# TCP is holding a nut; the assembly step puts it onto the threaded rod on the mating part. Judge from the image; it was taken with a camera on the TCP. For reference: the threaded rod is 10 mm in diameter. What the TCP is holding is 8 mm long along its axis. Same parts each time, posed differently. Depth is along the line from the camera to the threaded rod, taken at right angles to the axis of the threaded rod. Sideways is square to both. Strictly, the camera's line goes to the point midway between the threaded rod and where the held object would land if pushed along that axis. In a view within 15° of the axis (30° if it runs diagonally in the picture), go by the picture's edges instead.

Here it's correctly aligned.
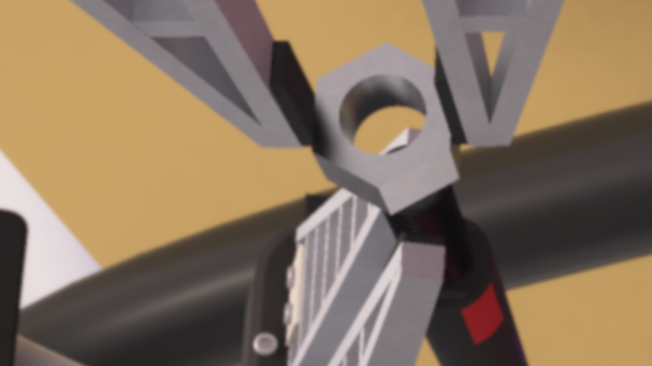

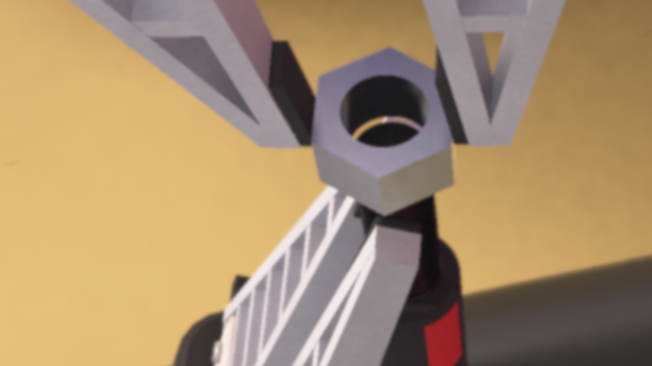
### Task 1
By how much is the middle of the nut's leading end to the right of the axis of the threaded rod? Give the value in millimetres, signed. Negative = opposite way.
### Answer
0.0
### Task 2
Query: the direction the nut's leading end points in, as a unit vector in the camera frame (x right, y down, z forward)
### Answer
[-0.04, 0.45, 0.89]

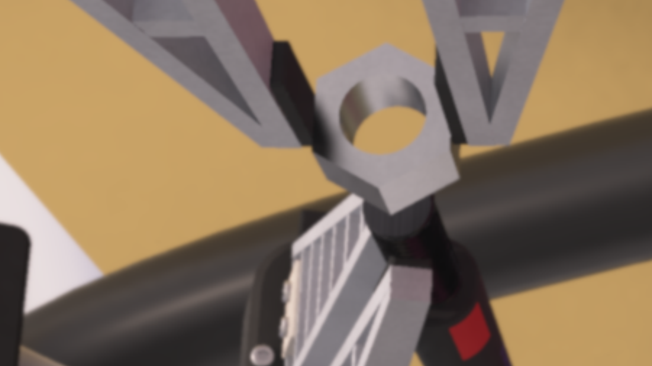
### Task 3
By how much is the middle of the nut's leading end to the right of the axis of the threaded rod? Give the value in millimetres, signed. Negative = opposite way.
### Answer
+2.8
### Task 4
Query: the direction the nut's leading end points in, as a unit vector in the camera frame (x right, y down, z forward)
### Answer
[0.05, 0.29, 0.95]

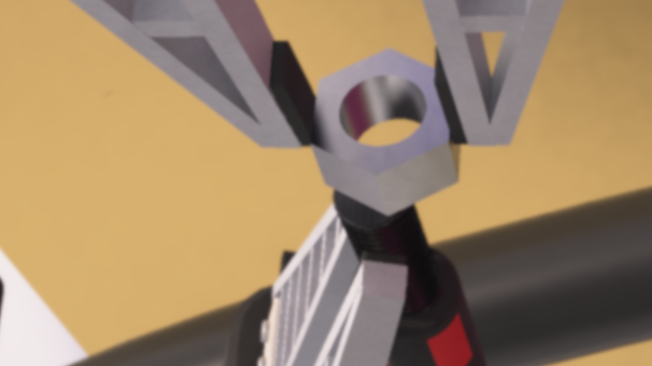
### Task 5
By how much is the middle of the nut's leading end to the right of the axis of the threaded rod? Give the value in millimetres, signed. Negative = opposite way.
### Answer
+4.6
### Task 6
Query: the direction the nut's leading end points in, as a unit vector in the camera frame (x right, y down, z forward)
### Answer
[0.06, 0.48, 0.88]

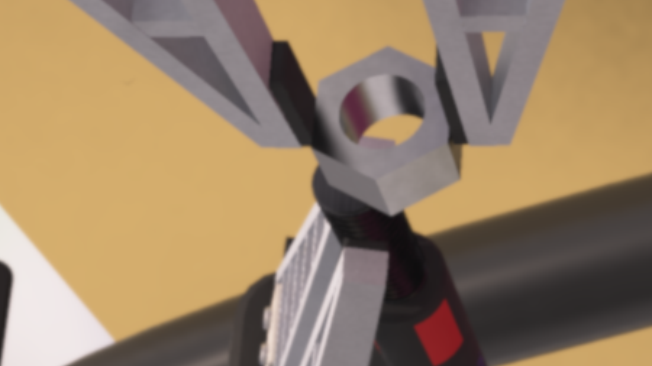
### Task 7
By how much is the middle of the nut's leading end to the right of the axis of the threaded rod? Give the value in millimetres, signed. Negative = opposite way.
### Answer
+6.9
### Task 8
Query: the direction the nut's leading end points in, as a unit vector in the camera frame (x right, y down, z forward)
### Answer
[0.10, 0.42, 0.90]

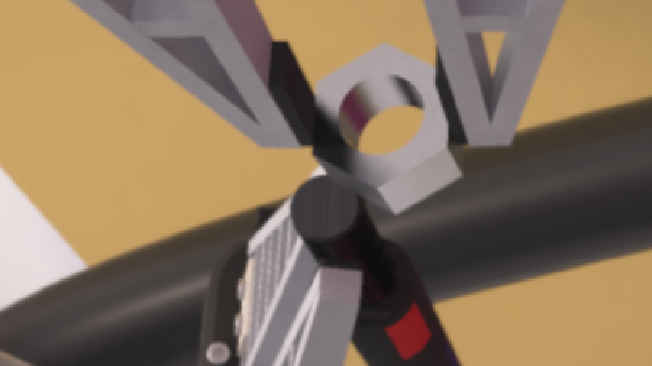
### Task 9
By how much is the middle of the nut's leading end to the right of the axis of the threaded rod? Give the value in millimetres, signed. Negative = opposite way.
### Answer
+12.1
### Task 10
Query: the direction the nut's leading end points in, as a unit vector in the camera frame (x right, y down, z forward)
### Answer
[0.14, 0.28, 0.95]

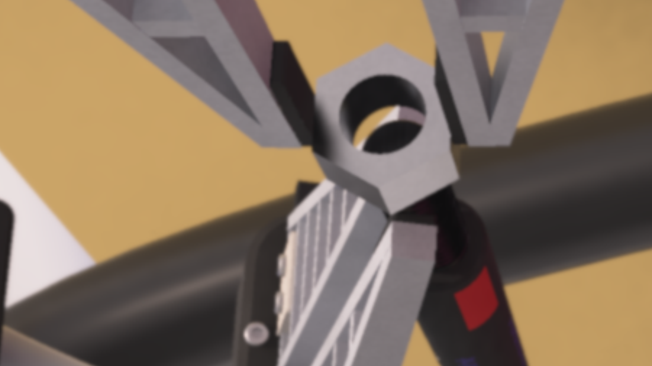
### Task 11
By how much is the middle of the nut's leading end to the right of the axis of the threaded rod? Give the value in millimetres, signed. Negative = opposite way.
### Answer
0.0
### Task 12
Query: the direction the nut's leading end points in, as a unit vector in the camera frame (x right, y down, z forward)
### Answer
[0.05, 0.30, 0.95]

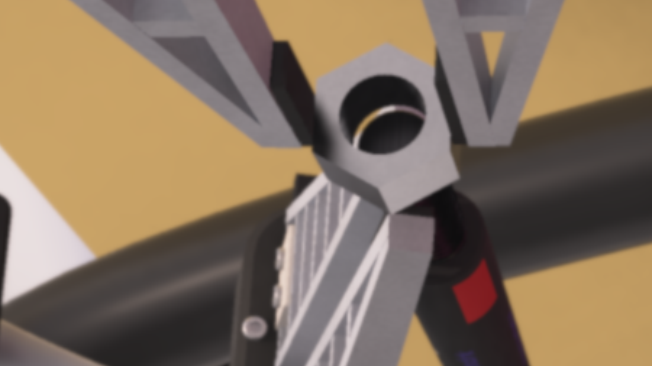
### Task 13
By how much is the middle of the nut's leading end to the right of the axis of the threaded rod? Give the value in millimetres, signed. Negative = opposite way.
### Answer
0.0
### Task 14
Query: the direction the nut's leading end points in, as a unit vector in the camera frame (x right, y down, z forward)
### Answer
[0.05, 0.29, 0.96]
